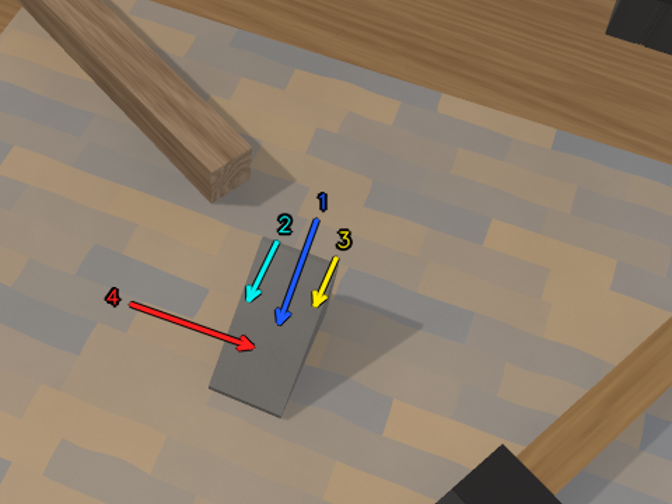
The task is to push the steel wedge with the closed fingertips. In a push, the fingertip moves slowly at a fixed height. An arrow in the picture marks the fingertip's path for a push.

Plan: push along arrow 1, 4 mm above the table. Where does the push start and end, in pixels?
From (316, 220) to (279, 322)

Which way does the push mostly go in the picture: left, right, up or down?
down

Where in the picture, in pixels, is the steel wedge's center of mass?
(277, 320)

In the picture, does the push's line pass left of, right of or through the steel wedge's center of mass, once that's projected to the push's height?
Through it

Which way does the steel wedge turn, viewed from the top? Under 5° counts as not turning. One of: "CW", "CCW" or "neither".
neither
